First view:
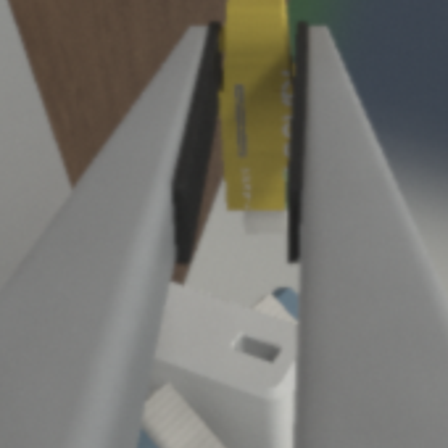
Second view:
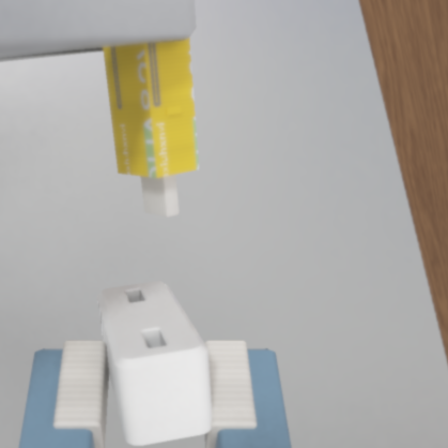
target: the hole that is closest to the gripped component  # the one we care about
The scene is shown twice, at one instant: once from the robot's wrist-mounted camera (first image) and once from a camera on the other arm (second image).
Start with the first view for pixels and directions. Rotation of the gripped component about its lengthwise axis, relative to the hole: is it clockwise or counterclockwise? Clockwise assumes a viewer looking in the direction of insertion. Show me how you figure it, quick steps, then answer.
Across its tip, its midline runs from (245, 229) to (286, 228)
Matched to the hole, that would run from (247, 223) to (284, 234)
So it's rolled about 24° counterclockwise
Answer: counterclockwise

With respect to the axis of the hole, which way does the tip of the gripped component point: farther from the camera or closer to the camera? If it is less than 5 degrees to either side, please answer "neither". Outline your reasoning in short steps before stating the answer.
If it were straight, the gripped component would be seen about 51° from end-on
It's seen about 51° from end-on
Its back end leans 51 - 51 = 0°
Answer: neither

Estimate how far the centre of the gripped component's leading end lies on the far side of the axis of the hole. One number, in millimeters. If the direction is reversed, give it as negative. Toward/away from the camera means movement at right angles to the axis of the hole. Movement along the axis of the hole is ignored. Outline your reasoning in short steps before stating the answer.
The first view: tip at (266, 229), hole at (256, 346)
The second view: tip at (161, 213), hole at (154, 337)
Let g be the gap along the axis, d the offset away from the first view's camera, and s the offset to the right in the first view
s ≈ 2.0 mm
In the first view it looks 17.1 mm out along the axis: 0.71 g + 0.71 d - 0.01 s = 17.1
In the second view it looks 3.2 mm across the axis (right is positive): 0.8 d + 0.59 s = 3.2
Solving: g = 21.6 mm, d = 2.5 mm
Answer: 2.5

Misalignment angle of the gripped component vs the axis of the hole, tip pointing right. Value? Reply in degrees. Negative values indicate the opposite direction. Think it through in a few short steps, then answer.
Tip at (266, 229)
30 mm back along its center line: (258, 65)
If it were straight, that would be at (262, 66)
The difference has a component of 3.6 px left
At about 6.69 px/mm, that's 3.6 / 6.69 = 0.5 mm
Its back end leans asin(0.5 / 30) = 1° that way, so its tip points right
Answer: 1

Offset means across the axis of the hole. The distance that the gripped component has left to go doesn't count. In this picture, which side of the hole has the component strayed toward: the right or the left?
It has strayed toward the right.

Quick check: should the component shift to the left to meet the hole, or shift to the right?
It should shift to the left.
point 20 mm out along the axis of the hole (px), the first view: (253, 249)
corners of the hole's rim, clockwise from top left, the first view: (241, 332), (281, 347), (272, 361), (231, 346)
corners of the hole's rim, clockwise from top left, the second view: (141, 330), (159, 327), (167, 344), (148, 347)
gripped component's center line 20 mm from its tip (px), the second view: (148, 81)
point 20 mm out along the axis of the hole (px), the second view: (142, 226)
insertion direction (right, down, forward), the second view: [0.09, 0.92, 0.37]
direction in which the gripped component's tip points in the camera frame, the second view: [0.10, 0.93, 0.35]
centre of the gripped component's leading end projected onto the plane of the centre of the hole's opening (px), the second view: (172, 335)
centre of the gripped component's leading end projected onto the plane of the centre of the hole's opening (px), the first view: (268, 334)
